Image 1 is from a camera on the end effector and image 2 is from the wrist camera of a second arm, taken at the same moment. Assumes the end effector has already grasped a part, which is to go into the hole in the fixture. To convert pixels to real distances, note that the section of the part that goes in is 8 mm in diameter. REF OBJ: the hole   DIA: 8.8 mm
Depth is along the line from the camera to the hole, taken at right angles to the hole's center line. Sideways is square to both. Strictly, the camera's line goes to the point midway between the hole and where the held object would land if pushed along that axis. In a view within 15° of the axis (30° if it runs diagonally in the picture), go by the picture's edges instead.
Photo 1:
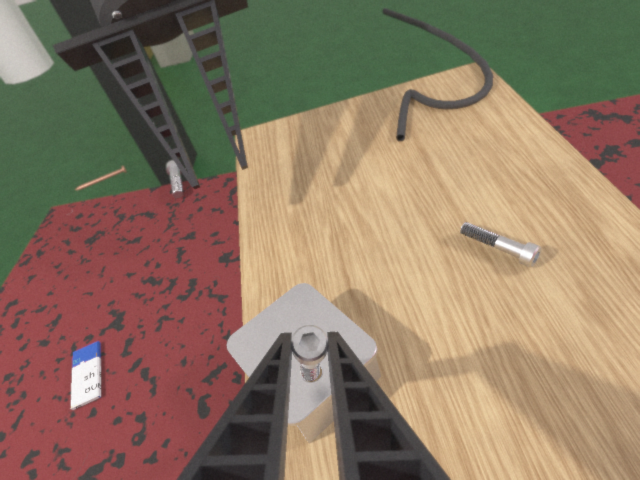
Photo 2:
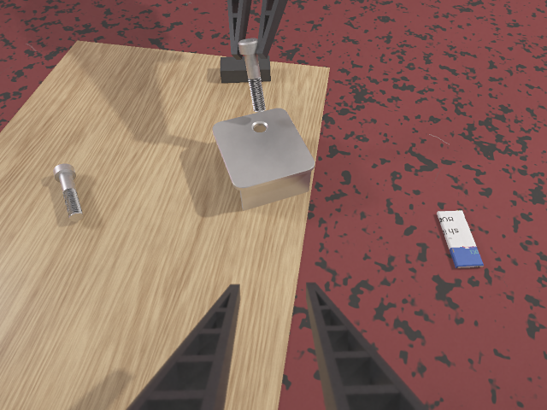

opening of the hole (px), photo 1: (311, 371)
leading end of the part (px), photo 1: (310, 371)
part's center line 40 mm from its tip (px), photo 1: (309, 344)
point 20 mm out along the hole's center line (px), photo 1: (300, 347)
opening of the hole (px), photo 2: (259, 126)
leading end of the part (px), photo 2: (259, 110)
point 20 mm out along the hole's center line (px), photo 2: (258, 102)
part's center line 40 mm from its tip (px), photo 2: (249, 44)
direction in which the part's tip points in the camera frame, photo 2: [0.12, 0.81, 0.57]
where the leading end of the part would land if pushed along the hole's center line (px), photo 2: (260, 121)
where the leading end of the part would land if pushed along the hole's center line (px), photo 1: (315, 382)
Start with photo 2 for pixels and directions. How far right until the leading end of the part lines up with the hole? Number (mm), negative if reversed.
-0.5
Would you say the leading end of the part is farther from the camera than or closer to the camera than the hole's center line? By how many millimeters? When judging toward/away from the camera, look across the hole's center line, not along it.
farther, 5.4 mm
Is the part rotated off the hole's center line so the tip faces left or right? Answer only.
right
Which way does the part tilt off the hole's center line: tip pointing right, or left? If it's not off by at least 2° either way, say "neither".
right
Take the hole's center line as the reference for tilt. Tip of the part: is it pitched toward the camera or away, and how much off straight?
Toward, 19.5°
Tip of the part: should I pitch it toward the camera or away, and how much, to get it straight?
Away, 19.5°
